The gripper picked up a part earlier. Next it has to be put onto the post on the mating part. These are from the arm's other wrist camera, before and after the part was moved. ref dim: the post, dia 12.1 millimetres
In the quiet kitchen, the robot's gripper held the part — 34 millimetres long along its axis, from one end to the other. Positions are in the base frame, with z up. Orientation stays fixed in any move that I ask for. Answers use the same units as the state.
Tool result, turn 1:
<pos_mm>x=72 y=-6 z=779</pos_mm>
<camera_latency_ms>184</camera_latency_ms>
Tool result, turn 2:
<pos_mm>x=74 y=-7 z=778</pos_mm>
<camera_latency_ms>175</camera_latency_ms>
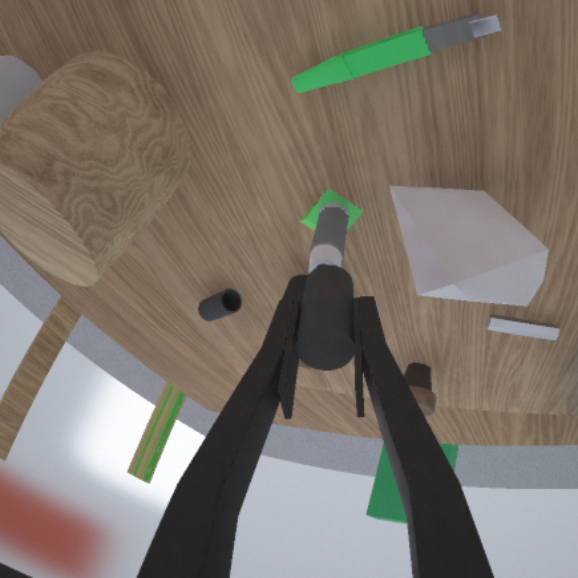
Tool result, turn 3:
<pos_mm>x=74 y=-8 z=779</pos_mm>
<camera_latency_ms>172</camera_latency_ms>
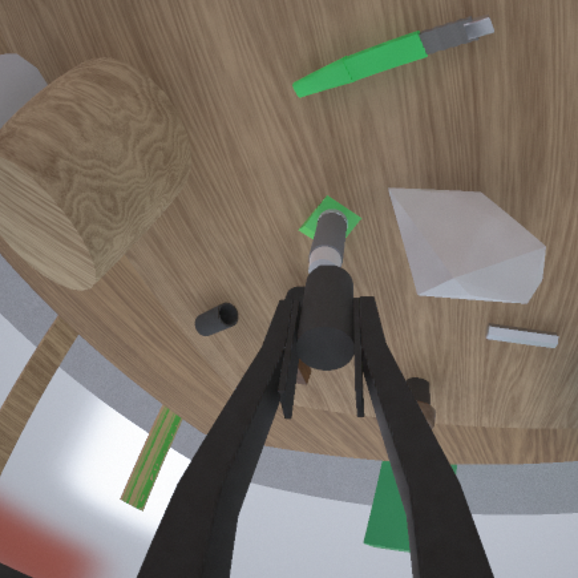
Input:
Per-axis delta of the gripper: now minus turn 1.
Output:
x=2 y=-2 z=0
